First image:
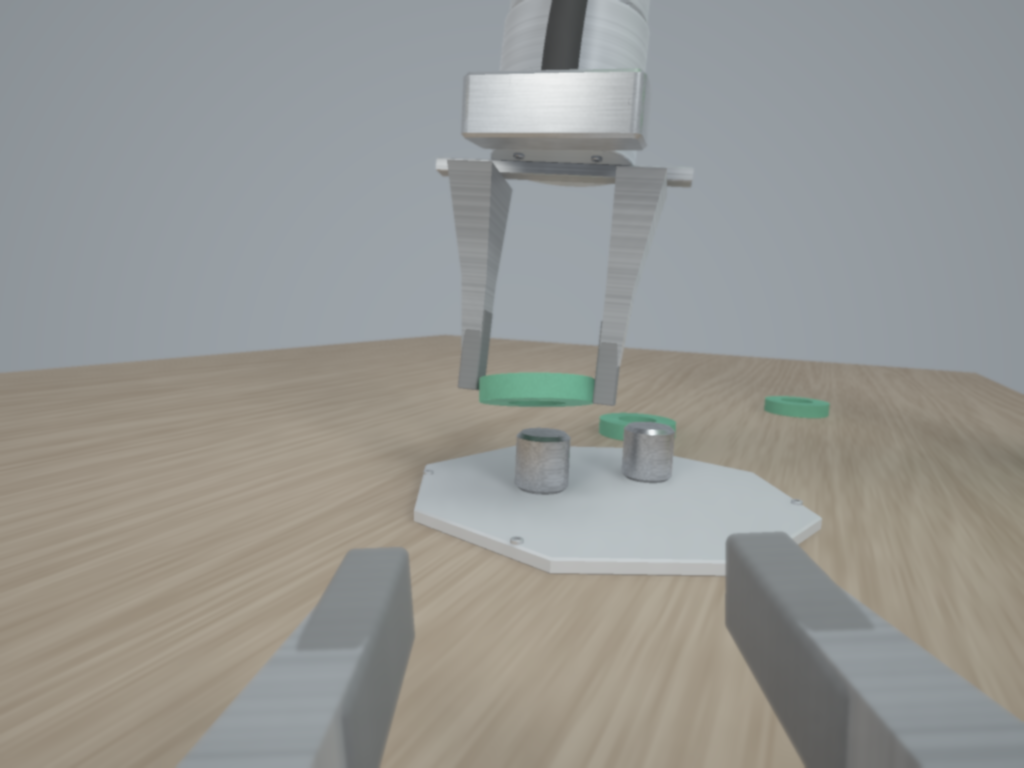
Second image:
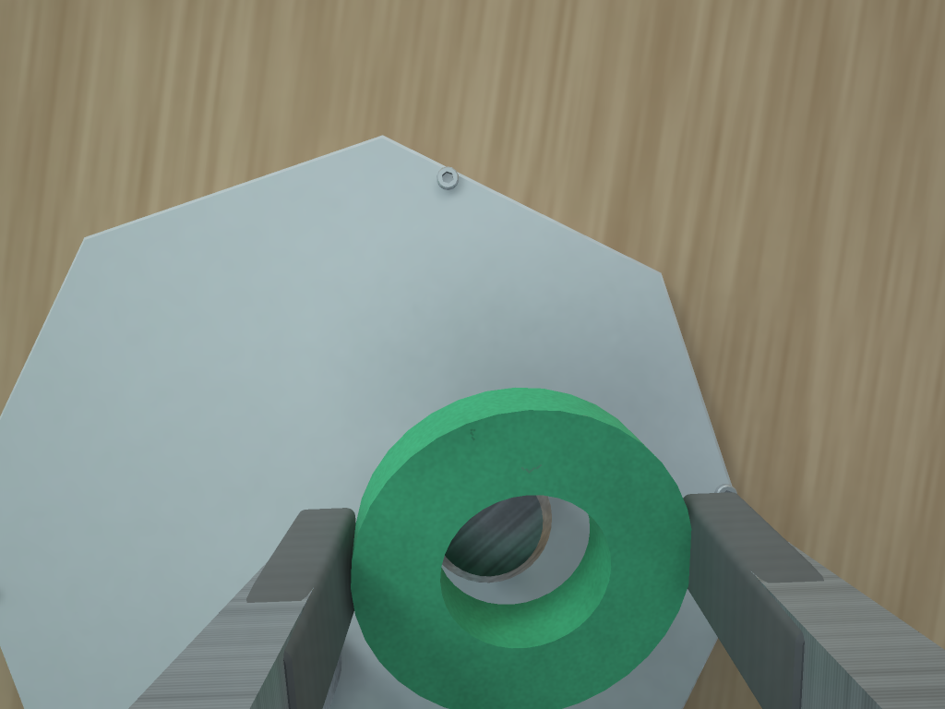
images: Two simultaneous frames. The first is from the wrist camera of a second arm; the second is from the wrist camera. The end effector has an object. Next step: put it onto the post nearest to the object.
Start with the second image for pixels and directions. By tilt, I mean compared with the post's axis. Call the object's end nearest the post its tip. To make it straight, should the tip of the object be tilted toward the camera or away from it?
The tip should be tilted 14° away from the camera.
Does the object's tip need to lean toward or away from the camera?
It needs to lean away from the camera.
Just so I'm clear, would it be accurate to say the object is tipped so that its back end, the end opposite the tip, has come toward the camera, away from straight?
No
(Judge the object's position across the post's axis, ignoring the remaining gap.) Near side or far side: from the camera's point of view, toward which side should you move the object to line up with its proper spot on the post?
Far side
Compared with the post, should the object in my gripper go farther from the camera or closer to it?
It should go farther from the camera.
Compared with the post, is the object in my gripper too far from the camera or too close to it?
It's too close to the camera.
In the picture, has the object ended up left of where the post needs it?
No
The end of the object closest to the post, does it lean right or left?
It leans left.
